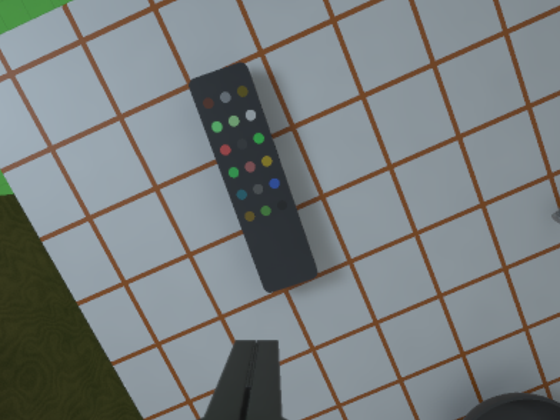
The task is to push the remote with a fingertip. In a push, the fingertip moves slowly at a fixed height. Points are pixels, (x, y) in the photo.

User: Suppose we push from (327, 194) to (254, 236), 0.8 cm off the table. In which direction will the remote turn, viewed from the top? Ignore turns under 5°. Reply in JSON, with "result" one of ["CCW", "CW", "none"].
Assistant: {"result": "CW"}
